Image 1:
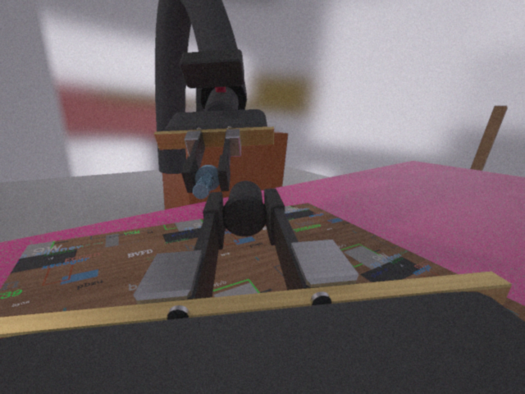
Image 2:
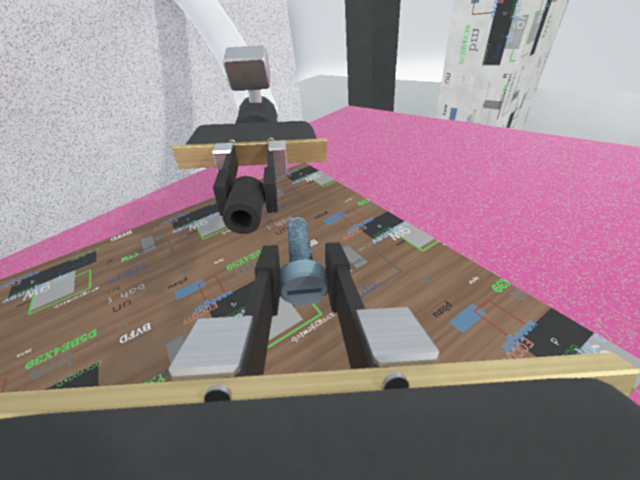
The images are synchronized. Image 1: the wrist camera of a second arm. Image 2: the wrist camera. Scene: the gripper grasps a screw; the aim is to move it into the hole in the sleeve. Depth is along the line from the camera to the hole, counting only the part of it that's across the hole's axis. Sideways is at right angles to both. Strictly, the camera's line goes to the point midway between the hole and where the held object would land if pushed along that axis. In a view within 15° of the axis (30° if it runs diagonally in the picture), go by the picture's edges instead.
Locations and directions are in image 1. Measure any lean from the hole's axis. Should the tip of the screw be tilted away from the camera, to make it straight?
Yes
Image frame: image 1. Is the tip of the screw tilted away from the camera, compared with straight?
No
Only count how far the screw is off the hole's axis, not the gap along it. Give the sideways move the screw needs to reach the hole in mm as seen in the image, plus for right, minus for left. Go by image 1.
+31 mm
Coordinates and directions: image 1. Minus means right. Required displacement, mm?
-31 mm
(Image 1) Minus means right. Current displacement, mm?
31 mm
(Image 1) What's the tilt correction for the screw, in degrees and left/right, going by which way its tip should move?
1.7° left
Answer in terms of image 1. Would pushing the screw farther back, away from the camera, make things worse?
Yes
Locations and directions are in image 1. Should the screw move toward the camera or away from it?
toward
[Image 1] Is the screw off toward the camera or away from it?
away
